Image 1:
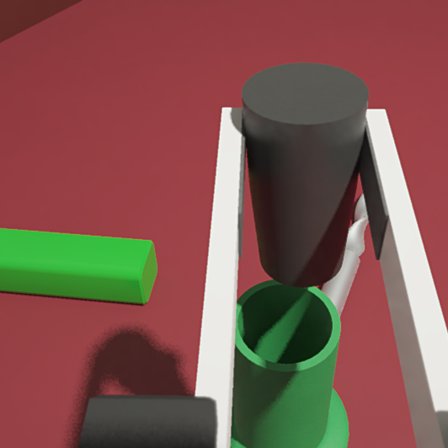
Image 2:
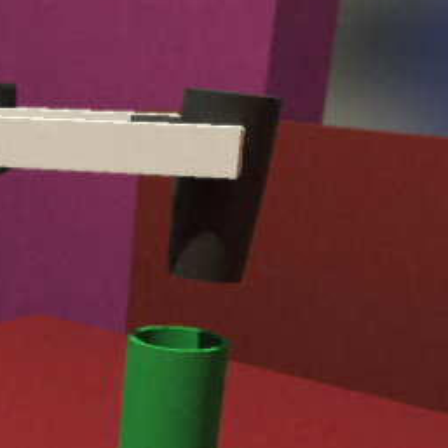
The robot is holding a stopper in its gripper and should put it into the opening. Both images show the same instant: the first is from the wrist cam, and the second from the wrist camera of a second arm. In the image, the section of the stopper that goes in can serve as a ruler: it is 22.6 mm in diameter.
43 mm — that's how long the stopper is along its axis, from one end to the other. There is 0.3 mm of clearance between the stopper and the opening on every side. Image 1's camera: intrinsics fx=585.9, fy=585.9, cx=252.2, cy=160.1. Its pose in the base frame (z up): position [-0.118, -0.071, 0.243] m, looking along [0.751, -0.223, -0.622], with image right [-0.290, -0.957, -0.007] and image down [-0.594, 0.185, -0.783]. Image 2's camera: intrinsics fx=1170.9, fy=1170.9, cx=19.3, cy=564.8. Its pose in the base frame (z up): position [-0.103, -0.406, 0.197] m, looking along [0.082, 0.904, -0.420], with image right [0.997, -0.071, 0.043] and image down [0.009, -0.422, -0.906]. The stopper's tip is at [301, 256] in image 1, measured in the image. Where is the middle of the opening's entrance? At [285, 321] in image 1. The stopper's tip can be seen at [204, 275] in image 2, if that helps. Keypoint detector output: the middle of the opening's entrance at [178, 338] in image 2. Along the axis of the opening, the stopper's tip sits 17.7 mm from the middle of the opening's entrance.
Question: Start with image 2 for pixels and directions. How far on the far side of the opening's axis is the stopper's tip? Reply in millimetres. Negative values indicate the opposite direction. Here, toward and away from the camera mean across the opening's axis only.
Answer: -3.8
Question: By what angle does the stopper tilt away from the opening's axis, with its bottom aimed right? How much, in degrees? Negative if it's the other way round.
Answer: -3
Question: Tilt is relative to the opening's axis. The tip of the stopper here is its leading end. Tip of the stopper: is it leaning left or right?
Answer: Left.
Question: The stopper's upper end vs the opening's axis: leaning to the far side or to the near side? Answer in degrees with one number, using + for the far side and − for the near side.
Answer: +1
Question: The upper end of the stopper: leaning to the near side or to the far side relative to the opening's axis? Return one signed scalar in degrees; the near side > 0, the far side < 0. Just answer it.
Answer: -1
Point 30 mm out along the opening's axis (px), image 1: [288, 234]
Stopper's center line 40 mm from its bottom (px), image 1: [304, 106]
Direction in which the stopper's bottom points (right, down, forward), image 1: [0.03, 0.81, 0.58]
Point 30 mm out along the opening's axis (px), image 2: [190, 222]
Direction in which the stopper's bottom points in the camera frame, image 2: [-0.10, 0.91, 0.41]
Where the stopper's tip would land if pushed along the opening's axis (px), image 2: [196, 343]
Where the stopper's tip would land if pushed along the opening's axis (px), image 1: [298, 304]
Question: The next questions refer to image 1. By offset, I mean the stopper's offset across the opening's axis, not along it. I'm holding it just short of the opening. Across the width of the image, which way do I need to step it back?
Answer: To the left.
